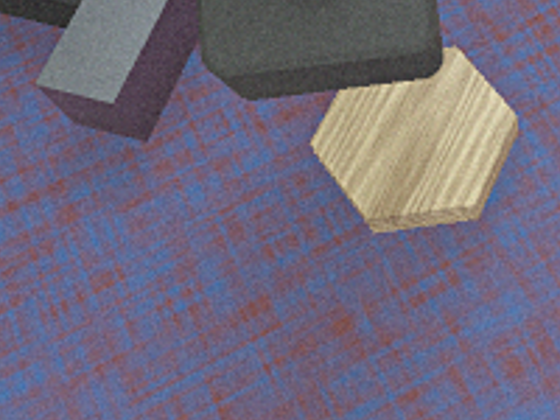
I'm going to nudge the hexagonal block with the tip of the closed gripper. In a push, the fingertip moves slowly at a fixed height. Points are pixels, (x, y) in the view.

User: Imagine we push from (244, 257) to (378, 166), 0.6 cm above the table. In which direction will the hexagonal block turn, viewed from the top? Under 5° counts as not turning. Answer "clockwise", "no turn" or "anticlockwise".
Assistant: no turn
